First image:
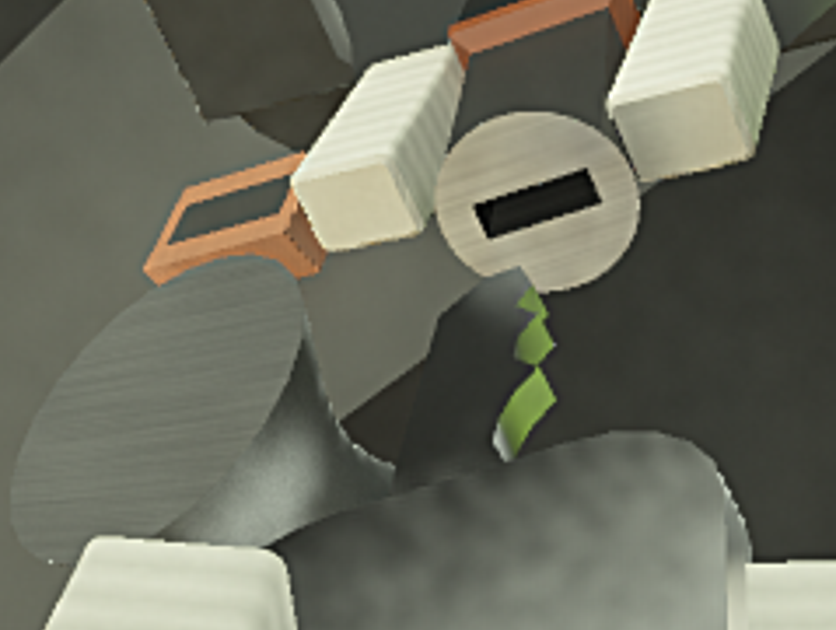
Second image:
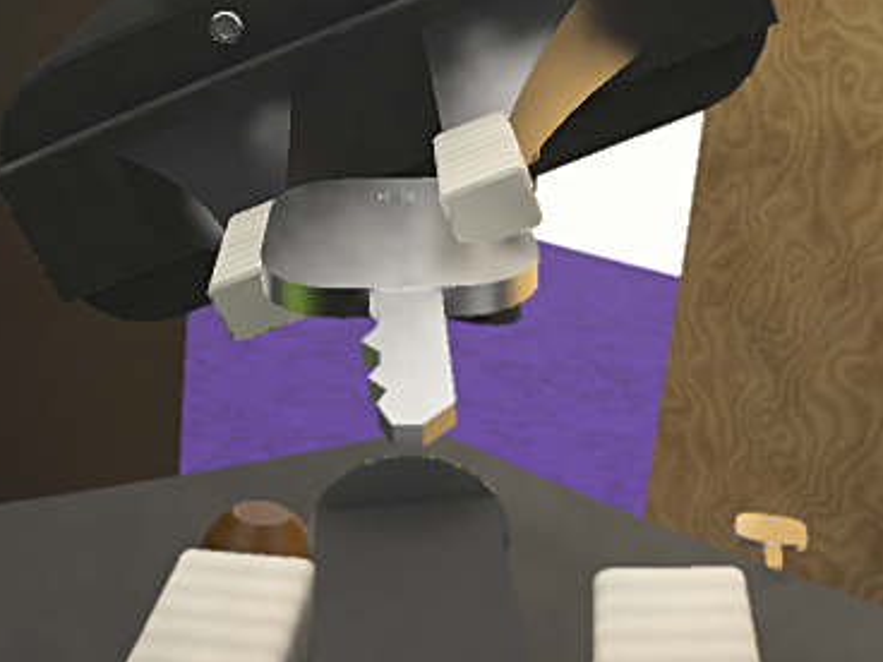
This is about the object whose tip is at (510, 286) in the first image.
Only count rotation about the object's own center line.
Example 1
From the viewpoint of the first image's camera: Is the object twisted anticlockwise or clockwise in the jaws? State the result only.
Anticlockwise
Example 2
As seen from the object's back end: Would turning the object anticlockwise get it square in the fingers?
No
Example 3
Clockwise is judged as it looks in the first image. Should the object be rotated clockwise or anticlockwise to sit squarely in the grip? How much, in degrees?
Clockwise, 22 degrees
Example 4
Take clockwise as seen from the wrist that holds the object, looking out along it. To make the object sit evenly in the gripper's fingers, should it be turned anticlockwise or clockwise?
Clockwise
